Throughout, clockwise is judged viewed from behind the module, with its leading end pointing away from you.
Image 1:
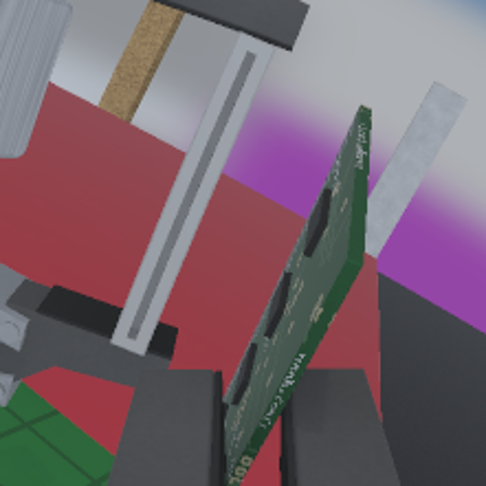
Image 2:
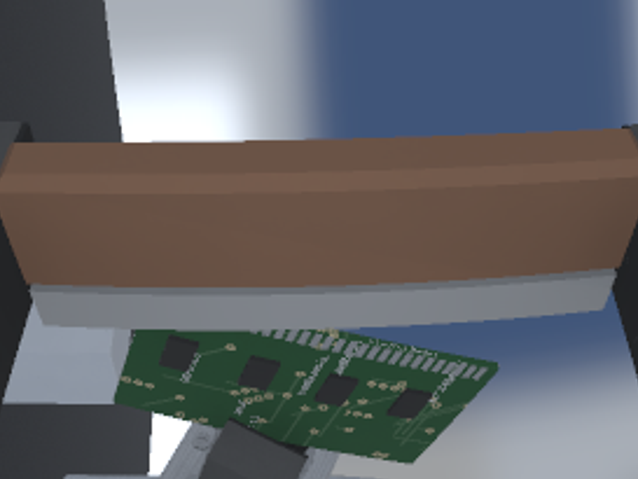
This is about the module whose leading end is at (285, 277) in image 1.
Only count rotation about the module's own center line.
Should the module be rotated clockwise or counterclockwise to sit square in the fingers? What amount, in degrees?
counterclockwise, 19 degrees

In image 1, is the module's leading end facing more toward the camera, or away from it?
away

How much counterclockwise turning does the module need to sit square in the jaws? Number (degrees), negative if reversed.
19

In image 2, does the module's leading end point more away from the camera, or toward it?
toward
